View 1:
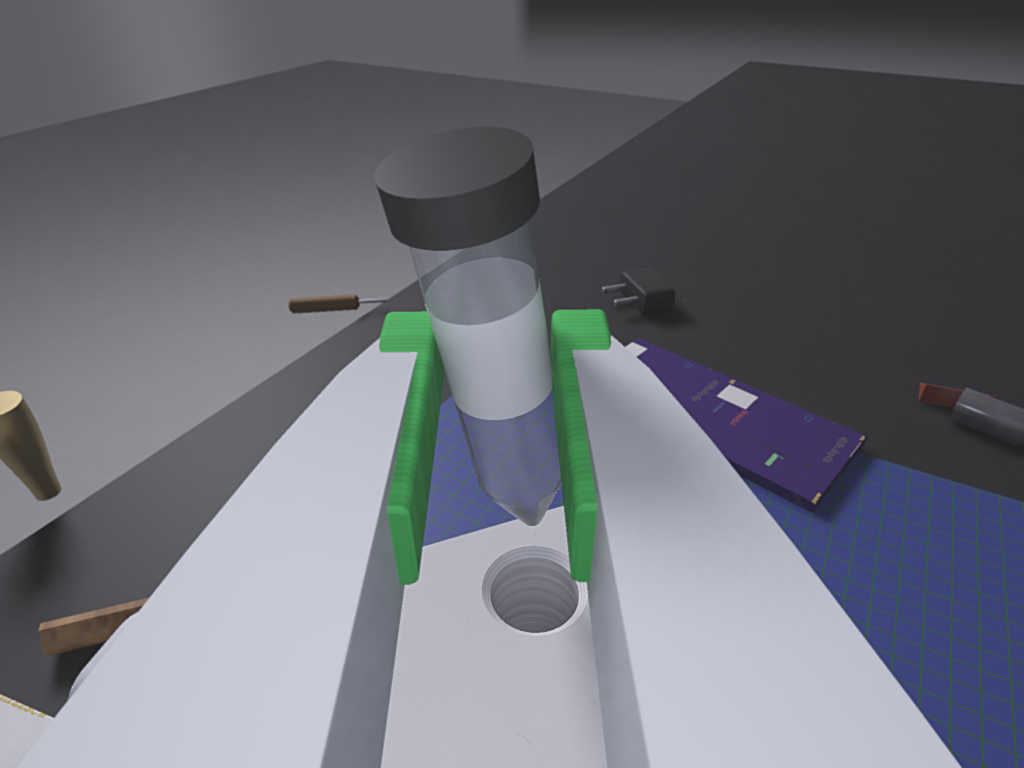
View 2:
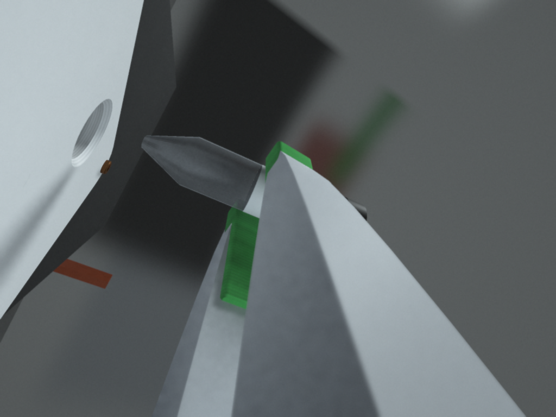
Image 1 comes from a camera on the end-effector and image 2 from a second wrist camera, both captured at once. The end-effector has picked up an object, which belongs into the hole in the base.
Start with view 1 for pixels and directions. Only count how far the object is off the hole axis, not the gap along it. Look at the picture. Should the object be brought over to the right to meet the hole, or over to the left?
right
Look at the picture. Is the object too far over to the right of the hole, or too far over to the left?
left
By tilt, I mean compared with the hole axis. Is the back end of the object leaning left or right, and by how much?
Left, 8°
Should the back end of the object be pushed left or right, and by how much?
Right, 8°
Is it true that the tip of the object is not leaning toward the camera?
Yes
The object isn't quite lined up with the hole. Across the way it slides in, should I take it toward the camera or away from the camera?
toward
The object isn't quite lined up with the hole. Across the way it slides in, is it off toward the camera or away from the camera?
away
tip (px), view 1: (532, 517)
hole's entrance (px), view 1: (534, 588)
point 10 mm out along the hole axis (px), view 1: (535, 553)
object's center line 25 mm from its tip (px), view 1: (511, 424)
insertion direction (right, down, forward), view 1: [0.01, 0.81, 0.59]
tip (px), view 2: (144, 141)
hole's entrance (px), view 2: (93, 133)
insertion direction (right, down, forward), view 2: [-0.84, -0.43, -0.33]
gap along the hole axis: 11.0 mm
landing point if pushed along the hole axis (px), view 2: (106, 122)
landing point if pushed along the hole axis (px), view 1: (531, 555)
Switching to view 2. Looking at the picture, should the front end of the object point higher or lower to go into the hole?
higher
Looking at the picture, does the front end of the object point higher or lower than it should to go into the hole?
lower
